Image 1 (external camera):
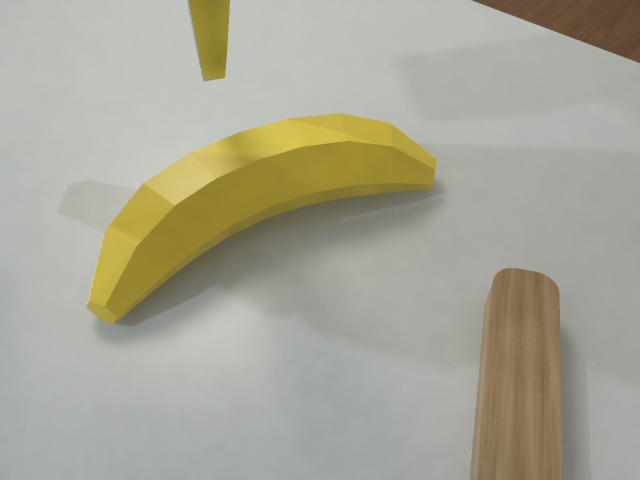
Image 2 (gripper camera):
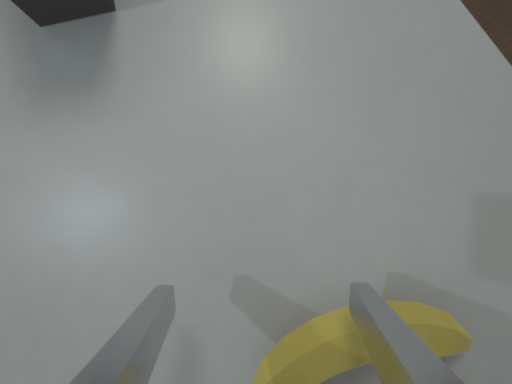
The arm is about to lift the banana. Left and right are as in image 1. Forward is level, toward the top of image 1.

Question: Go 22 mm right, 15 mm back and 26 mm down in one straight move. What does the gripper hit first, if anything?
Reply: The banana
